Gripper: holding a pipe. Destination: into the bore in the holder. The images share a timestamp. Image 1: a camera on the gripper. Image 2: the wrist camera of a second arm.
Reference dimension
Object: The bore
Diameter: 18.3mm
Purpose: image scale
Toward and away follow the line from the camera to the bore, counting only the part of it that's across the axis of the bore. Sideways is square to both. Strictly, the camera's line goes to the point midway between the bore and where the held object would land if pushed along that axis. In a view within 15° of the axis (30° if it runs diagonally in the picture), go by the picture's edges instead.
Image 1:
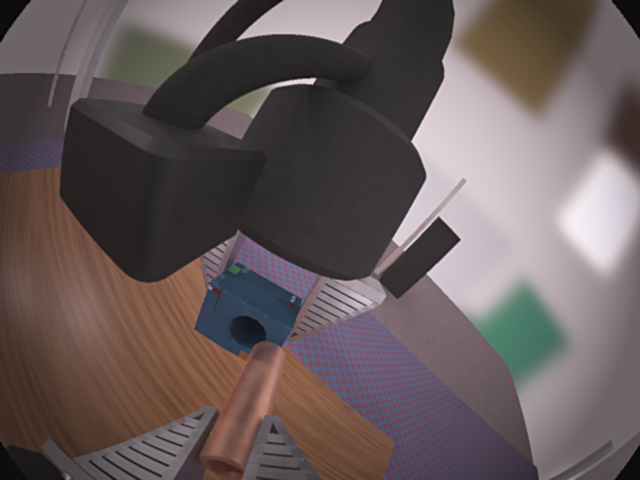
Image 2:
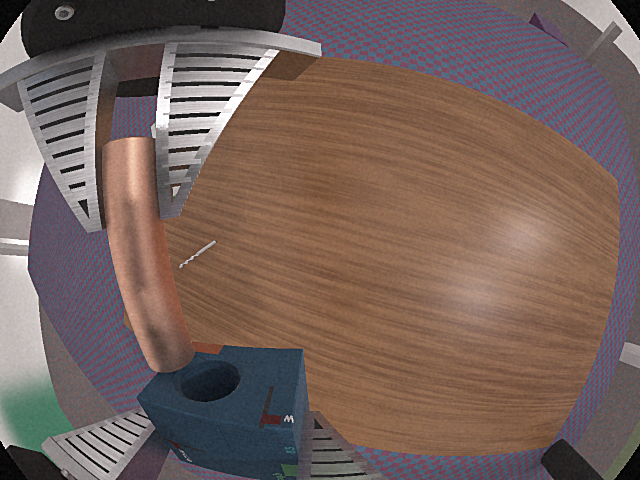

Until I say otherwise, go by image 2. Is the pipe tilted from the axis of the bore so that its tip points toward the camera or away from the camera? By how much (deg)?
2 deg away
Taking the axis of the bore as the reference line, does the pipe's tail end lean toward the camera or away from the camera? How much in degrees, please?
2 deg toward
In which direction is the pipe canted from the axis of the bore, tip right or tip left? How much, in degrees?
2 deg right
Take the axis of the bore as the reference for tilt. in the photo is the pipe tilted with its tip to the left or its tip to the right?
right
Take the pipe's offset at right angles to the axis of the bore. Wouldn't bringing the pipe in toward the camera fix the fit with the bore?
Yes
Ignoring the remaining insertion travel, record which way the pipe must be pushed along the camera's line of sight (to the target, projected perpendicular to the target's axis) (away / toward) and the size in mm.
Toward, 10.6 mm
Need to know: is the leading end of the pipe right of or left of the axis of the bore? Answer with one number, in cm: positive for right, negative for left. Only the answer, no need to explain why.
-0.85
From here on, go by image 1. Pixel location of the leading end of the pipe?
[268, 355]
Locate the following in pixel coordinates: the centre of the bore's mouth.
[246, 334]
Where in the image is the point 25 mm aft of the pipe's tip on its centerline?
[254, 392]
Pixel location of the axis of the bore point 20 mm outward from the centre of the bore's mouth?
[230, 360]
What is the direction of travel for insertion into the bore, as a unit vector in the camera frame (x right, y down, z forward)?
[0.06, -0.19, 0.98]
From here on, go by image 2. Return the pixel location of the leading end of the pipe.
[170, 355]
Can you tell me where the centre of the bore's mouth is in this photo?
[207, 375]
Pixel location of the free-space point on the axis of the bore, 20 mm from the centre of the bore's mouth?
[188, 312]
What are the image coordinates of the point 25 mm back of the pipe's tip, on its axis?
[145, 277]
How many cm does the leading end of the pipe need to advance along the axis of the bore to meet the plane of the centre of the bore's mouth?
0.30 cm
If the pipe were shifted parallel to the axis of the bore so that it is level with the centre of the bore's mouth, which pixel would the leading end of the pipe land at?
[174, 363]
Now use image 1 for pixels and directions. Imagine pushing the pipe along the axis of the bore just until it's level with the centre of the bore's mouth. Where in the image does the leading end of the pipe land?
[270, 351]
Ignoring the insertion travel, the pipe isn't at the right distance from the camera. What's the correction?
Bring it closer to the camera.
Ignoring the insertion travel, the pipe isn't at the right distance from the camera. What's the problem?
It's too far from the camera.
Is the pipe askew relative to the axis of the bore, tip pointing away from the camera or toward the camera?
Away
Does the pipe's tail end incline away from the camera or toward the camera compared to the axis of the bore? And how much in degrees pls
3 deg toward
